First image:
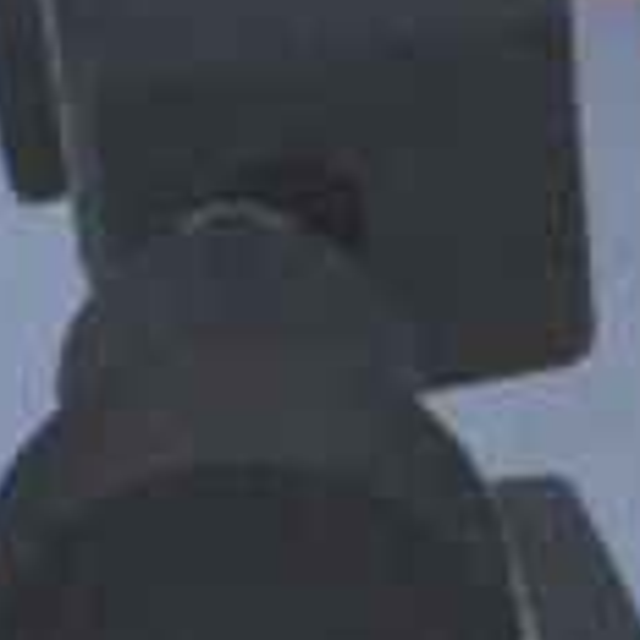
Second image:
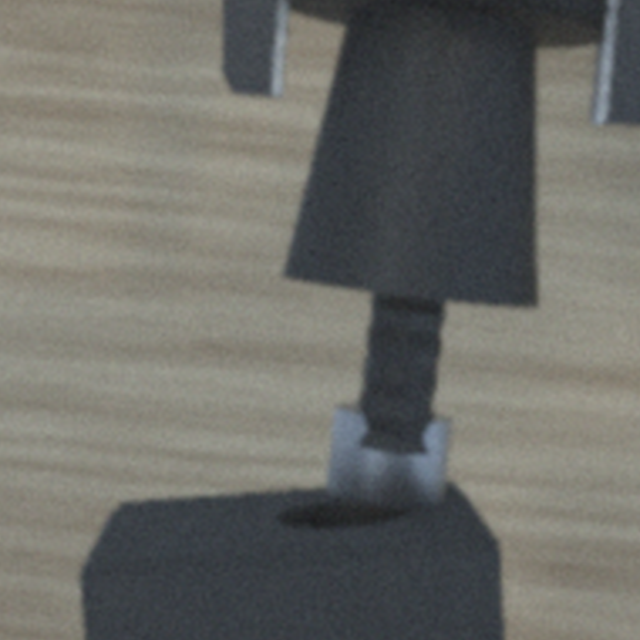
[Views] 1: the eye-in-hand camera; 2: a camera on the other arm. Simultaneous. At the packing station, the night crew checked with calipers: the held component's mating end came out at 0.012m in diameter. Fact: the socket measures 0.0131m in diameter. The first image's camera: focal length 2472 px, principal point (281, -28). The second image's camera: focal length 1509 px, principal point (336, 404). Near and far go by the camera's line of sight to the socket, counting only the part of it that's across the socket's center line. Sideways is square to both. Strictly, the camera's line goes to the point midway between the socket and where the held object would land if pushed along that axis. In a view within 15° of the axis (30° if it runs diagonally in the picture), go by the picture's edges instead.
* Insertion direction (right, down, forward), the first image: [-0.20, -0.26, 0.94]
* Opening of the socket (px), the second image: (343, 513)
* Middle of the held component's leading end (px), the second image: (384, 496)
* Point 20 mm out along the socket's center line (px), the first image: (343, 341)

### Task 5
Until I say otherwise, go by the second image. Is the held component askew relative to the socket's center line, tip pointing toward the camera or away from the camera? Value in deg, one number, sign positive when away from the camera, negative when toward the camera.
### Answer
0
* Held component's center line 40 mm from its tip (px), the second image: (433, 94)
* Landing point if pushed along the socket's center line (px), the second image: (384, 507)
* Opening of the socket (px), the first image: (286, 238)
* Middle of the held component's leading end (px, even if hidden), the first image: (237, 271)
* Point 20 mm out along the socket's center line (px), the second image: (330, 312)

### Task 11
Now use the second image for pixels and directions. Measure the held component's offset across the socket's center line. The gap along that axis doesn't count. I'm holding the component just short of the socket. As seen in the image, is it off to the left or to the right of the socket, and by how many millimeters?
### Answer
To the right, 4.2 mm

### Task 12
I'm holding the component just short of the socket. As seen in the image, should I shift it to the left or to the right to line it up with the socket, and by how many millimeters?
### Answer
To the left, 4.2 mm
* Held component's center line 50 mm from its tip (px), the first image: (242, 612)
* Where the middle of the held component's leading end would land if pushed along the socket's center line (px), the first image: (235, 266)

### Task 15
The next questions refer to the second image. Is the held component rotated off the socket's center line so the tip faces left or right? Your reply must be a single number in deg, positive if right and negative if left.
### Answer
-10

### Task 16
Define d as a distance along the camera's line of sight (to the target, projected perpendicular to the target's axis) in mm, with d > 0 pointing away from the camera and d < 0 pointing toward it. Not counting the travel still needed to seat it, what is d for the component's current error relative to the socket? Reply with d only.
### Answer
1.8
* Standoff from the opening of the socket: 1.1 mm

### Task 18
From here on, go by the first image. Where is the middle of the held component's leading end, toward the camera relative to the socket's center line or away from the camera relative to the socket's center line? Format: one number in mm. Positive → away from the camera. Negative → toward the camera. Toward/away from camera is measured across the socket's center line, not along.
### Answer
0.1
